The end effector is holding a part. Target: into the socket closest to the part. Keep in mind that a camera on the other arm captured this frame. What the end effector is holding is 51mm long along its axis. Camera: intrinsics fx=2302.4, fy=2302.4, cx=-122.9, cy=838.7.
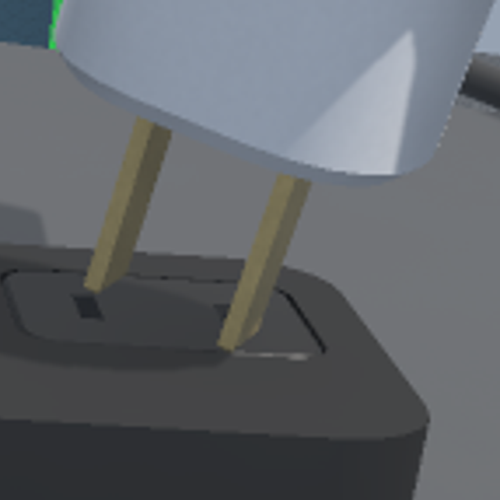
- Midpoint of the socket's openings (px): (159, 311)
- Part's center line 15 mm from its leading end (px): (226, 145)
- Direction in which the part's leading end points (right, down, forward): [-0.24, 0.78, 0.58]
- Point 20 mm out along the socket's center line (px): (192, 77)
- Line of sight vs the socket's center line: 74 degrees
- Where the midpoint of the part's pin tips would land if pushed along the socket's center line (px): (167, 329)
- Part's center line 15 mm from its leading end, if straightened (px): (195, 134)
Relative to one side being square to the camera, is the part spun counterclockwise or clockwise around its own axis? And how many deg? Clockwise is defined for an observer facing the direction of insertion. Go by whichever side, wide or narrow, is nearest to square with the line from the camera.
14 degrees clockwise
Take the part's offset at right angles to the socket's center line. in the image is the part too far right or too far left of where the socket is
too far right
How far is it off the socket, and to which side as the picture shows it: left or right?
0.9 mm to the right
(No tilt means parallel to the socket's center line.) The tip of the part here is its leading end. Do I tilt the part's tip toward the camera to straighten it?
Yes.
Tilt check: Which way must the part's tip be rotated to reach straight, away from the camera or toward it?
The tip must be rotated 5° toward the camera.
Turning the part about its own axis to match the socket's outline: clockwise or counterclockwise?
Counterclockwise
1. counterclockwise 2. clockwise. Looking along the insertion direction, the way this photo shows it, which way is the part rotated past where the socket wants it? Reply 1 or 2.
2
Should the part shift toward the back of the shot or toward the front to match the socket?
Toward the back
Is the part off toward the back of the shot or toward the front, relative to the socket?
Toward the front
